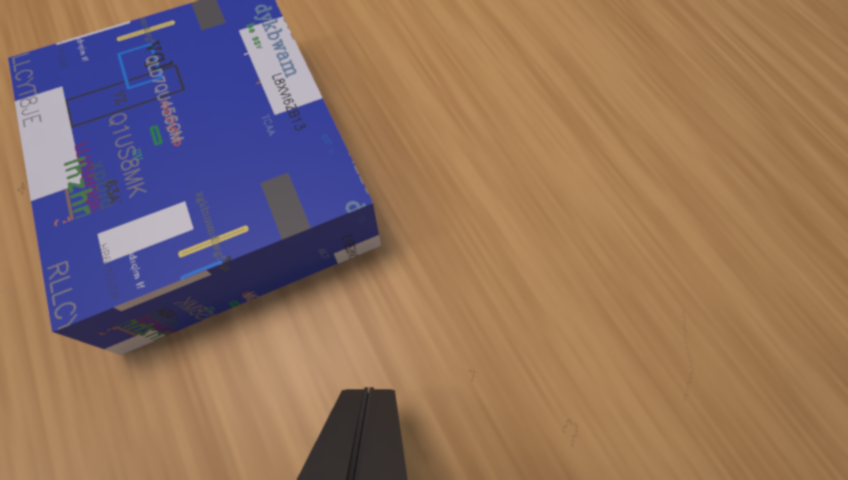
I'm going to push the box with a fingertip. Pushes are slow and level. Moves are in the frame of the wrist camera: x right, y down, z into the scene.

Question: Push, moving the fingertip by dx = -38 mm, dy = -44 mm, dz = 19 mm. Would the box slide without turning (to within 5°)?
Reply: Yes.
